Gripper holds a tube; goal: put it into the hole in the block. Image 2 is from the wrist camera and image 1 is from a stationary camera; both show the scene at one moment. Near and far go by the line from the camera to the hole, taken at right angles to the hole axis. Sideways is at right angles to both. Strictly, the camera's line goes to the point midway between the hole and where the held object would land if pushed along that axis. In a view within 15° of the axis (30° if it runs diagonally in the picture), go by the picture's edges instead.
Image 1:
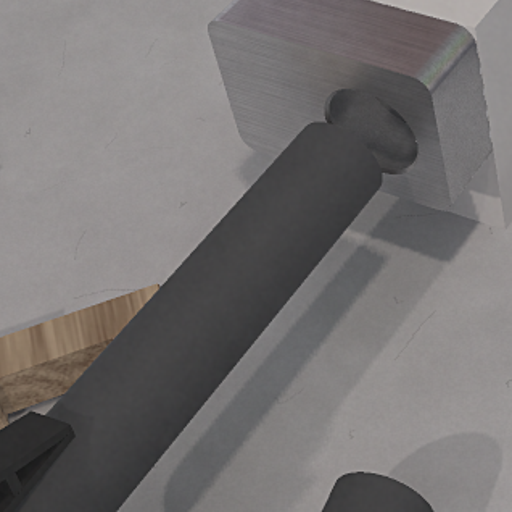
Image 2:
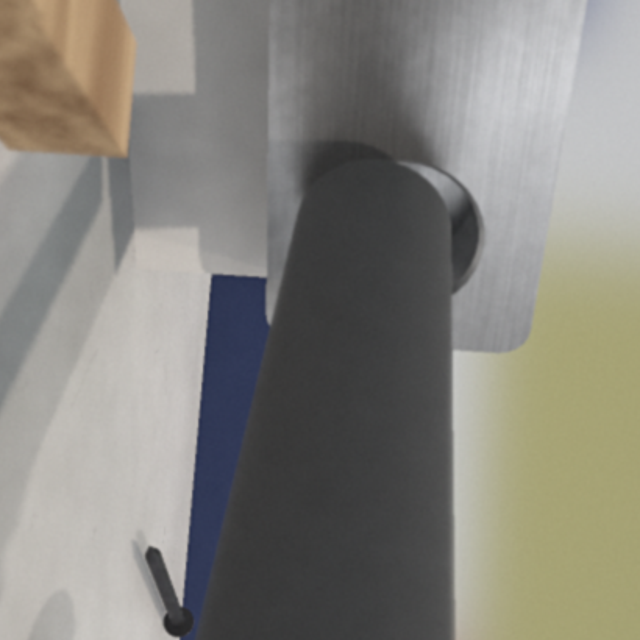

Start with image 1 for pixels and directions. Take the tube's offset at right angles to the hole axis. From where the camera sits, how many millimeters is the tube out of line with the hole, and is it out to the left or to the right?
1 mm, to the left
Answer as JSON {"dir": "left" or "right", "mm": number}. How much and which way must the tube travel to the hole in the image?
{"dir": "right", "mm": 1}
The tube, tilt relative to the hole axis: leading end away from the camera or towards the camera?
towards
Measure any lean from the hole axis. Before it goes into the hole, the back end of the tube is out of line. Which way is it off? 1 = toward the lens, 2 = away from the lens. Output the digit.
2
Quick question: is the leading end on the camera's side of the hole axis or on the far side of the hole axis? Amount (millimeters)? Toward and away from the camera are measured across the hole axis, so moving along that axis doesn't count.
far side, 7 mm
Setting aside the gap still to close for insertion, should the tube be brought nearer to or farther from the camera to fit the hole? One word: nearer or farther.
nearer
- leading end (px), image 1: [341, 158]
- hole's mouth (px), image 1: [371, 132]
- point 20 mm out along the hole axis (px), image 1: [332, 178]
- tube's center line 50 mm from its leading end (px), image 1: [234, 283]
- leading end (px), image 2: [373, 232]
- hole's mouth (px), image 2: [398, 239]
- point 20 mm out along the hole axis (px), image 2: [397, 293]
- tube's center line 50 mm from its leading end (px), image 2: [355, 390]
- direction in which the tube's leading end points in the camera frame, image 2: [0.09, -0.57, 0.82]
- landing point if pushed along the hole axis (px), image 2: [374, 210]
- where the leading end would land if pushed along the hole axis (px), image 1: [357, 139]
